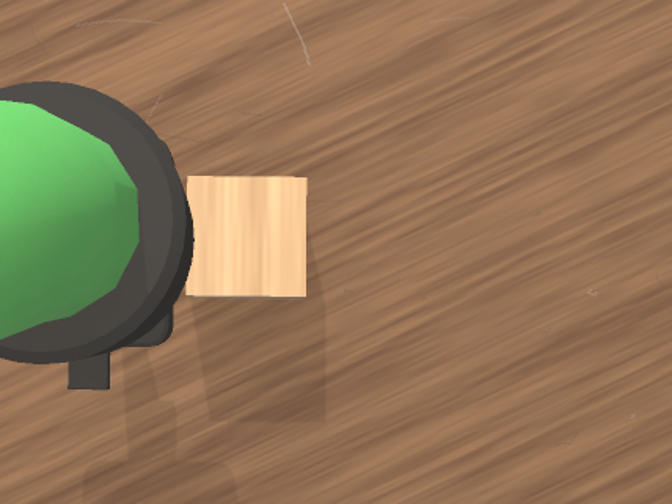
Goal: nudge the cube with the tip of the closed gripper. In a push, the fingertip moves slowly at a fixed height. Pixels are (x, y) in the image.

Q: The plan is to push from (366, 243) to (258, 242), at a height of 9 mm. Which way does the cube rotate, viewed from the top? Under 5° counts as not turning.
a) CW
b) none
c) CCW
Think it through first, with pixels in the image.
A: In the image, it goes mostly left.
The center of mass is at (245, 240).
The push's line passes through the center of mass.
Pushing left, through the center of mass, slides it with almost no turn.
Answer: b
